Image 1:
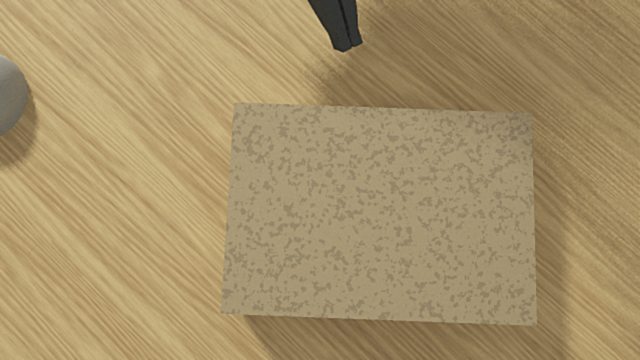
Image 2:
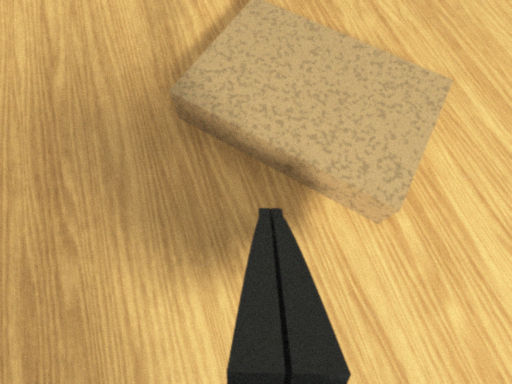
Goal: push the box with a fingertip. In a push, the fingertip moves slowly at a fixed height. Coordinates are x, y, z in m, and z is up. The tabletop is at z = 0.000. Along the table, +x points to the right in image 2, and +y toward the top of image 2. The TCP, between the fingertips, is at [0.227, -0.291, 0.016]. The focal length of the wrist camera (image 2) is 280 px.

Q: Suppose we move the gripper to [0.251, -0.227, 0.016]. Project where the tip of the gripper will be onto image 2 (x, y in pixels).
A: [305, 118]

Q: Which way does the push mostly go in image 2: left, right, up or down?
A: up

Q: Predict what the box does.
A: It slides along with almost no turn.

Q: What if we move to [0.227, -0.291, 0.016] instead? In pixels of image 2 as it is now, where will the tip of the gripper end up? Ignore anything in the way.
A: [269, 220]

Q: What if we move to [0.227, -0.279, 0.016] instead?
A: [269, 198]
